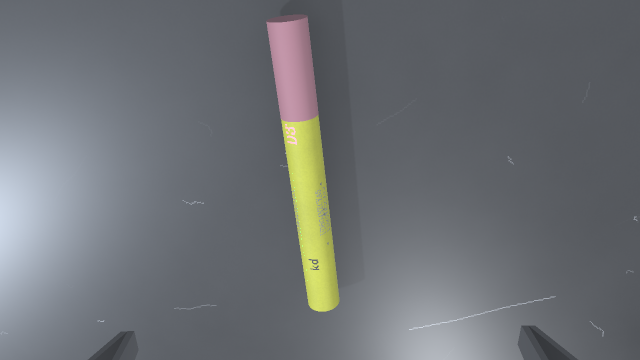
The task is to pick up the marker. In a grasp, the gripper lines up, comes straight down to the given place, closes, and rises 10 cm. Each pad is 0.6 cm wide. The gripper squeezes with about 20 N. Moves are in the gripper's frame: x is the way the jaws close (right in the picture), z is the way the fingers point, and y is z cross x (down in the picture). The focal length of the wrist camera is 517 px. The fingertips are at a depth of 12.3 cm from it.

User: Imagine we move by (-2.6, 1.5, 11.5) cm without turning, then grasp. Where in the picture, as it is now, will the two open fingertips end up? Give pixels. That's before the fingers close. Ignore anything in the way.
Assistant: (166, 181) and (368, 178)

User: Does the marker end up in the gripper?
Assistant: Yes.

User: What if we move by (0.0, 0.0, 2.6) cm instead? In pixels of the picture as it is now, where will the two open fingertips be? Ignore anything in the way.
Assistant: (165, 274) and (487, 269)

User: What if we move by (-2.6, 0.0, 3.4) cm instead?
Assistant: (86, 259) and (392, 254)

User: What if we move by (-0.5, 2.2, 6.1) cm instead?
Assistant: (187, 266) and (438, 262)

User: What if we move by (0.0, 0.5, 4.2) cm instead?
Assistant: (182, 256) and (470, 251)
